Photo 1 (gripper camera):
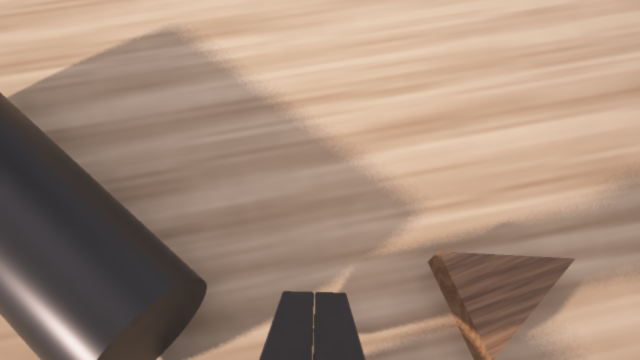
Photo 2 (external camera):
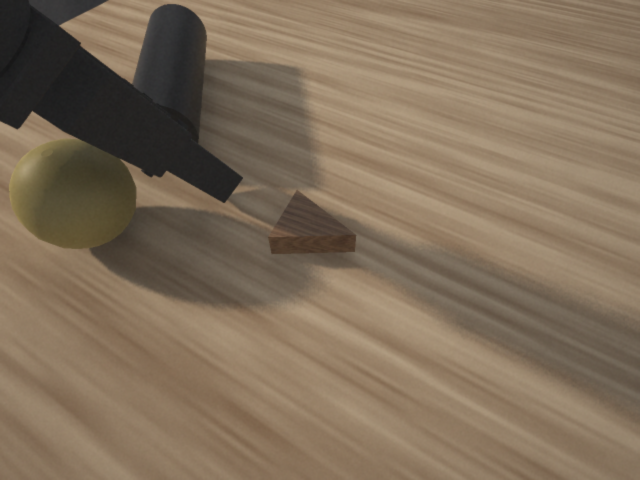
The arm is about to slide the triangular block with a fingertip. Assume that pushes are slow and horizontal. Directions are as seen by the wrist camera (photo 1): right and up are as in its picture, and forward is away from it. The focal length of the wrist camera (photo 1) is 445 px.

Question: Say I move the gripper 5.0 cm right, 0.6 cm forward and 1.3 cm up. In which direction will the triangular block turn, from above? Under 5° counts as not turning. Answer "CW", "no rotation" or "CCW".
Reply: CW

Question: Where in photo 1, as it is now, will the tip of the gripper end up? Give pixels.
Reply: [477, 272]

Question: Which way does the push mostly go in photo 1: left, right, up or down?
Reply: right

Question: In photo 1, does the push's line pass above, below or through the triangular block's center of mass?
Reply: Above it

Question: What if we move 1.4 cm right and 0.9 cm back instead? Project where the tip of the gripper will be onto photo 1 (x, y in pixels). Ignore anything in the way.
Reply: [366, 330]
